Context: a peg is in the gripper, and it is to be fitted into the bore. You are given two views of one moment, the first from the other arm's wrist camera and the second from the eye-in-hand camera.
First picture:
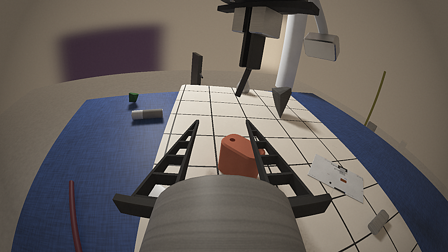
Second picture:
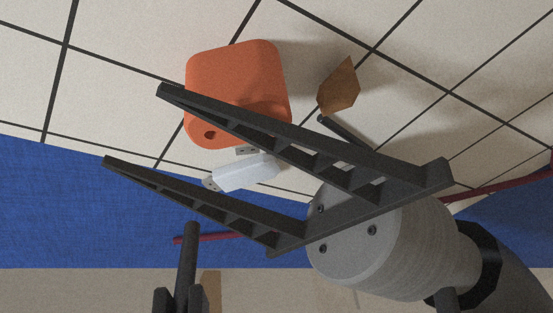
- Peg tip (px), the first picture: (237, 96)
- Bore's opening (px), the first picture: (232, 139)
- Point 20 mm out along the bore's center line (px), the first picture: (235, 122)
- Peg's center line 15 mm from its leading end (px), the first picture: (243, 80)
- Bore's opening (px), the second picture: (211, 135)
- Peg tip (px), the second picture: (192, 225)
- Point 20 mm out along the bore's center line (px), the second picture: (212, 175)
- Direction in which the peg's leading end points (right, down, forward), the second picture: [-0.10, -0.53, 0.84]
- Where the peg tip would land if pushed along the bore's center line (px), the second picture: (193, 131)
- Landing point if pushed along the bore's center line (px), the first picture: (230, 135)

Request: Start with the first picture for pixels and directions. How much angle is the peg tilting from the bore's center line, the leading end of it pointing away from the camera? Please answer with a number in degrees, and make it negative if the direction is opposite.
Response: -16.4

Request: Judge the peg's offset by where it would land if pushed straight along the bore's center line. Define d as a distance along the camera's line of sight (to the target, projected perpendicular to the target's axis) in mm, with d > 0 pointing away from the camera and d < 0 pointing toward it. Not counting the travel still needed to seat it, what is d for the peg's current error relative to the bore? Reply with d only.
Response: 6.9

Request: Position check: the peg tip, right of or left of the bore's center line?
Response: Left

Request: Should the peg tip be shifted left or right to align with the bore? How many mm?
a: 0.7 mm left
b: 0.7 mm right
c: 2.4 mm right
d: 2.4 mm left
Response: c

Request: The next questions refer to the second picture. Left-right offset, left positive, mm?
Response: 6.9 mm

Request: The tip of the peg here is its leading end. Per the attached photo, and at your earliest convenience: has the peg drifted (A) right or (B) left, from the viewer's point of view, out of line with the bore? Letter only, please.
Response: B
